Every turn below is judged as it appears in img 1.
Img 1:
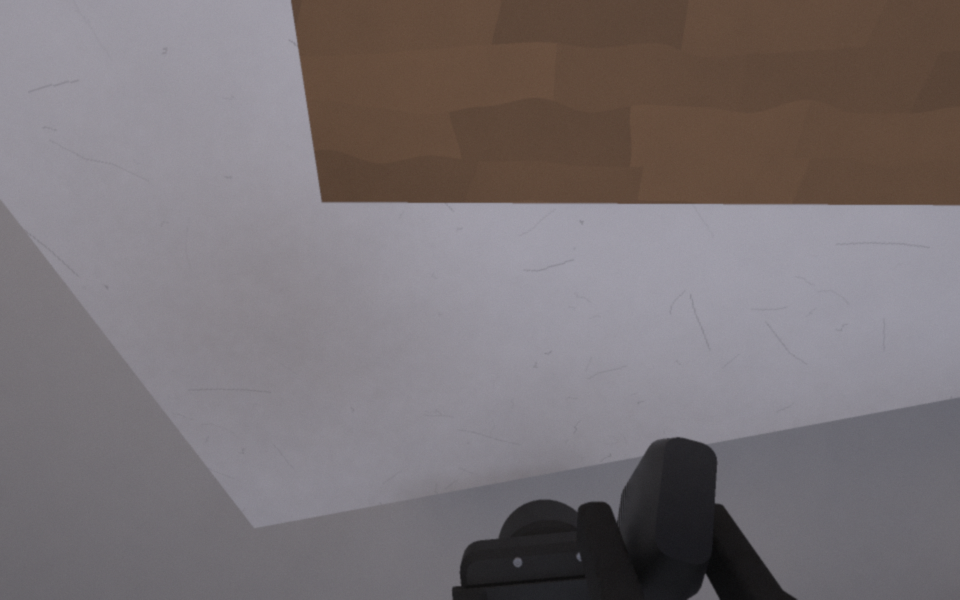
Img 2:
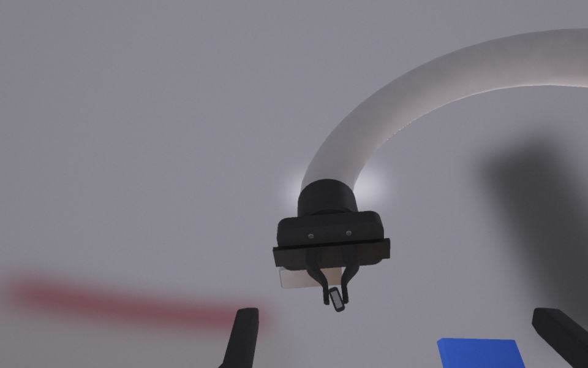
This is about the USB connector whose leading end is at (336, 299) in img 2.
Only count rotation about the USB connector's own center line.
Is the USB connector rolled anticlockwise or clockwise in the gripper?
Clockwise
